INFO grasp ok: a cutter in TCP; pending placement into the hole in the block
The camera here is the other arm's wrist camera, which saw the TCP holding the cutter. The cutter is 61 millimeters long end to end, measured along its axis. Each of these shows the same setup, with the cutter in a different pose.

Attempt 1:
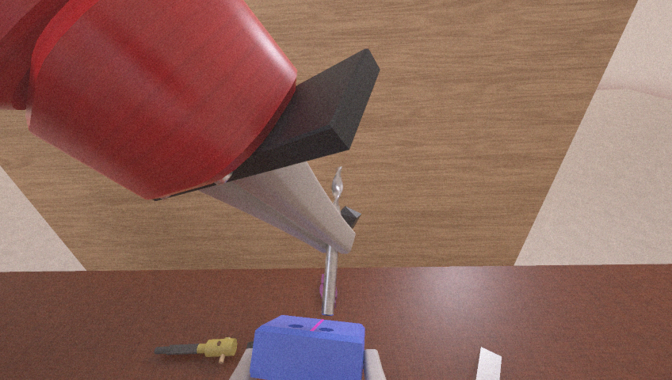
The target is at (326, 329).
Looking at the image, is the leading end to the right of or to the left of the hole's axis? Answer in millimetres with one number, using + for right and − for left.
0.0

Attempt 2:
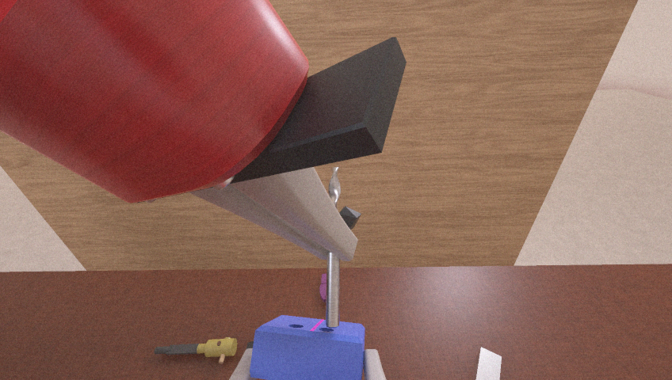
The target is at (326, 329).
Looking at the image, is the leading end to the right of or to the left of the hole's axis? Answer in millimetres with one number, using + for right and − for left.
+2.2

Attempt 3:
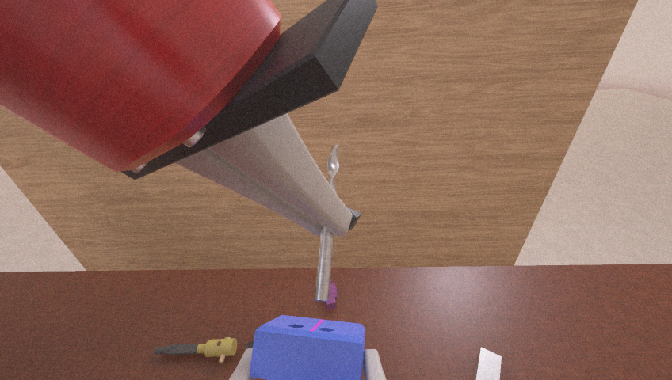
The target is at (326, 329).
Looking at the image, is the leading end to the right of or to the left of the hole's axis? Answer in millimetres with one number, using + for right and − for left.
-2.7

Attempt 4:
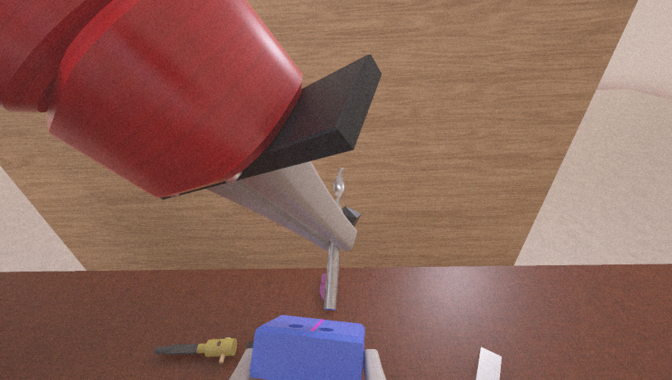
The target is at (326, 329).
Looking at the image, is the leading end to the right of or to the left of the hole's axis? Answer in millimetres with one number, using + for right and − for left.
+0.8

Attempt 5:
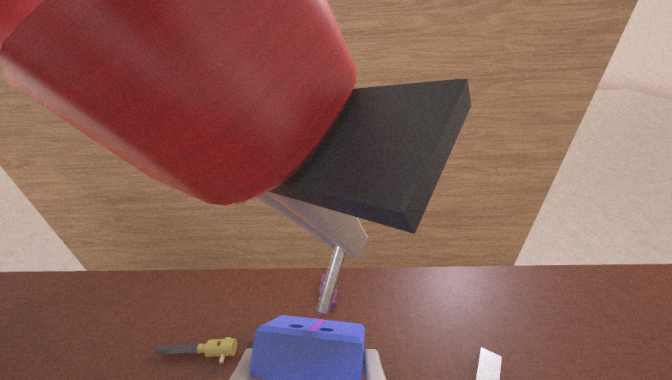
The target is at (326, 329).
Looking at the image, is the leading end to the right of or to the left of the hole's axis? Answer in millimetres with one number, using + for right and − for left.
-2.2

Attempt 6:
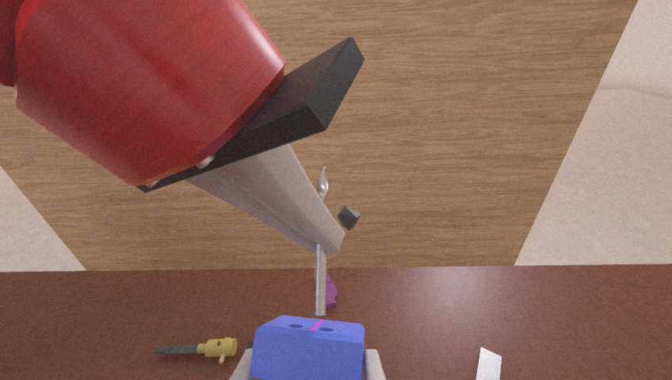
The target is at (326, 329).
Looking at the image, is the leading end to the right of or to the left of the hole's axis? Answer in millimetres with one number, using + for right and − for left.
-3.0

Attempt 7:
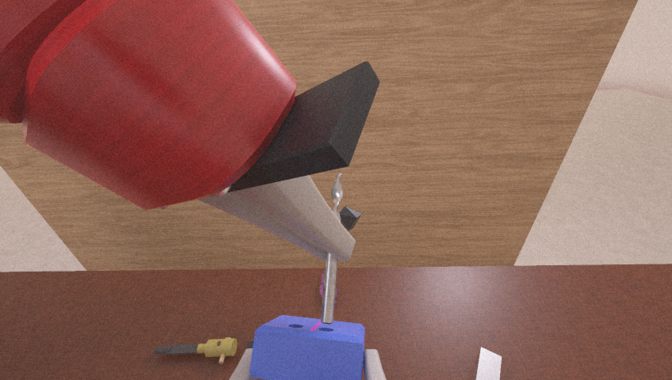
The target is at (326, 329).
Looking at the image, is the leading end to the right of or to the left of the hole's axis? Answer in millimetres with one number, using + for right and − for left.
+0.1

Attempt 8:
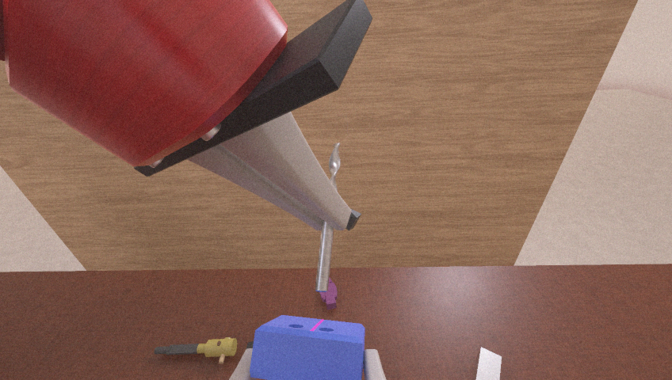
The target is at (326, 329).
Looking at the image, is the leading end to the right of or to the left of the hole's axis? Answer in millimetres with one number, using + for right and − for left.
-3.1
